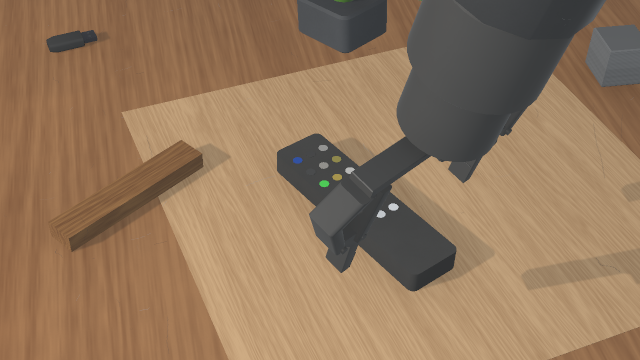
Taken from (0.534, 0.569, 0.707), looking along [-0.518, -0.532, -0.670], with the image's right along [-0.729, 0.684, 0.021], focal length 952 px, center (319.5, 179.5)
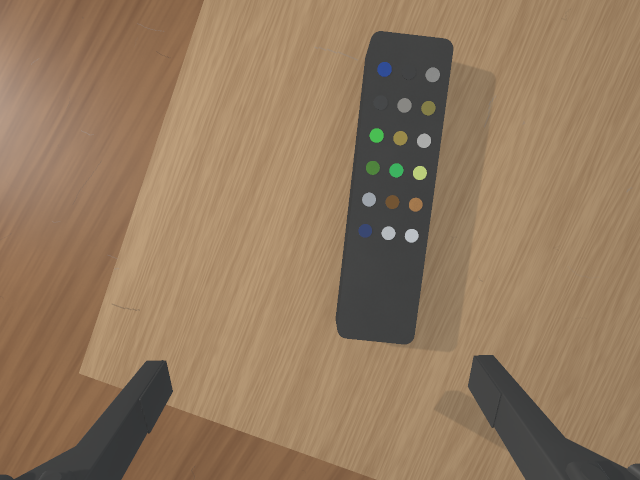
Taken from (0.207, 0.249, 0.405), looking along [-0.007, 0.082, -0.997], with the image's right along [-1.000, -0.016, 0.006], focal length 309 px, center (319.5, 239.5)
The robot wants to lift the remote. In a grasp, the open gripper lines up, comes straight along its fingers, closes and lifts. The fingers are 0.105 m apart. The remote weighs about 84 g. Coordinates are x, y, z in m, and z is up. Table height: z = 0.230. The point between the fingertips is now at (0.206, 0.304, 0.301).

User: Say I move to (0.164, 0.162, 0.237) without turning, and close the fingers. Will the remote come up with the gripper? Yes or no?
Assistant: Yes

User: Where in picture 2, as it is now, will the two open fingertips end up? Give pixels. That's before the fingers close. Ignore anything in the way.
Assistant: (302, 50) and (503, 48)
